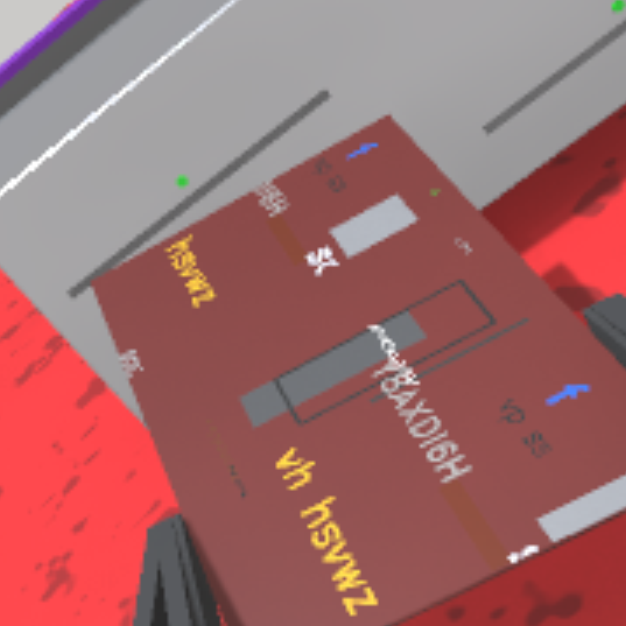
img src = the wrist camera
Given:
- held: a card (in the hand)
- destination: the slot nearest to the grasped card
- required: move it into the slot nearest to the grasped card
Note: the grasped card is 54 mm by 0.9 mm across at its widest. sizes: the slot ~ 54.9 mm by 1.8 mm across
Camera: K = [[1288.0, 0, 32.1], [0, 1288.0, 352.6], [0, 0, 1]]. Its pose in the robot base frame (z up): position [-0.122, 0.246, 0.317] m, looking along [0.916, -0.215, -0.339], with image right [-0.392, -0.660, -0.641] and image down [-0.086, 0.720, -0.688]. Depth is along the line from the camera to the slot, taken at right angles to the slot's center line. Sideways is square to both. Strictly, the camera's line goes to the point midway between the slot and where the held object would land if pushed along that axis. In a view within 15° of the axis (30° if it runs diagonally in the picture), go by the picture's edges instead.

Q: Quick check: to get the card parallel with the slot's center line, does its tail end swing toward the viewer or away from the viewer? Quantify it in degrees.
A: Toward, 14 deg
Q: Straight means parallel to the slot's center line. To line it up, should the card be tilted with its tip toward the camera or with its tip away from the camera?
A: Tilt it 14° with its tip away from the camera.
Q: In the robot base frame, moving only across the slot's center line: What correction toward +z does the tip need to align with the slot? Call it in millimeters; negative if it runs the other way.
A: 1.2
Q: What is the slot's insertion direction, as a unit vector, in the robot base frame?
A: [0.89, -0.46, 0.00]
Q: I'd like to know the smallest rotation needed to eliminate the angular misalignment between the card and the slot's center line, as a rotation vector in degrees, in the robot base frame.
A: [6, 12, 1]
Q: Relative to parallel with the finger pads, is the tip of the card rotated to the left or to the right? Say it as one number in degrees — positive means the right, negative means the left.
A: -2
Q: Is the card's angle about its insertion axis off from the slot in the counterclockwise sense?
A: No.
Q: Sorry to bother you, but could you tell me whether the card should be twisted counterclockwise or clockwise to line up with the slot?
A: Counterclockwise
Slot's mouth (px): (195, 197)
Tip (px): (236, 200)
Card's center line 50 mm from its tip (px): (352, 385)
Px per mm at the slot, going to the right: 6.0
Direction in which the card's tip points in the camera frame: [-0.17, -0.57, 0.80]
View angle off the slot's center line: 20 deg
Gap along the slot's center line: 10.4 mm
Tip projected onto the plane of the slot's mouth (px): (225, 182)
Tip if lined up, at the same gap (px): (205, 216)
